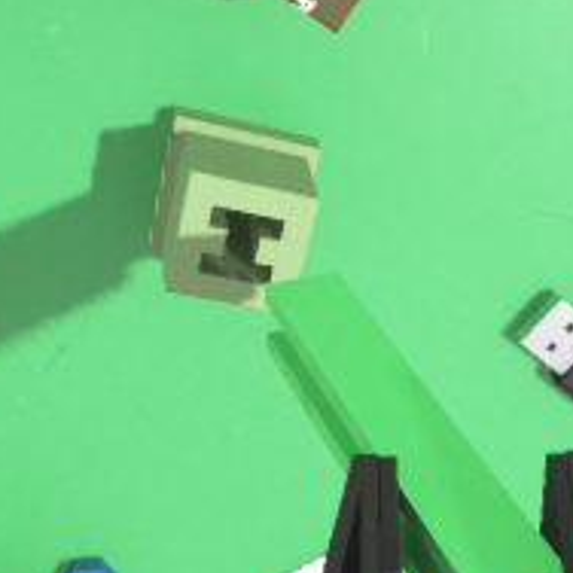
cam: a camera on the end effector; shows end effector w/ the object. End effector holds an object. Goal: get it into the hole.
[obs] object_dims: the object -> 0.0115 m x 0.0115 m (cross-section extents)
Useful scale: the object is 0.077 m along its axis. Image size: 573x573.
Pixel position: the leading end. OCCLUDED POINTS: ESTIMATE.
(302, 311)
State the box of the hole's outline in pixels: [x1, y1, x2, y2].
[199, 205, 283, 286]
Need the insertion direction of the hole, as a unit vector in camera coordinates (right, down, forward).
[-0.19, -0.54, 0.82]
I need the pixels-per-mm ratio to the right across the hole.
6.2
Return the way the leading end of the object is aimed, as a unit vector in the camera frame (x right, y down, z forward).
[-0.40, -0.55, 0.73]
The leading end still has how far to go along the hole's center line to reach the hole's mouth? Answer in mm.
22 mm
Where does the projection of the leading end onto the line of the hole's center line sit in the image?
(250, 303)
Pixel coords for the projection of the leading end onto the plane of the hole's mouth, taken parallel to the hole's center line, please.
(289, 254)
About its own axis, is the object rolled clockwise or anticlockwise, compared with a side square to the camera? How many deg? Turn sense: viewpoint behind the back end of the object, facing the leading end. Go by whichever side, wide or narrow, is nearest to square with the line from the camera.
Clockwise, 28°
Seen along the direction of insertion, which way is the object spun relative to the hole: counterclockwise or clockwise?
It's spun counterclockwise.
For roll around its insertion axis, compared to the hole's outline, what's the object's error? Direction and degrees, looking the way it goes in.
Counterclockwise 16°
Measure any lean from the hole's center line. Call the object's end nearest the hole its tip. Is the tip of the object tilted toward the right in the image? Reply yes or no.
no
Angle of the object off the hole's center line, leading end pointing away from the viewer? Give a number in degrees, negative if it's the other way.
-5
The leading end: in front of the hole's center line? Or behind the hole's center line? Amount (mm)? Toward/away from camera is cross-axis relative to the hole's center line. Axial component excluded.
Behind, 3 mm
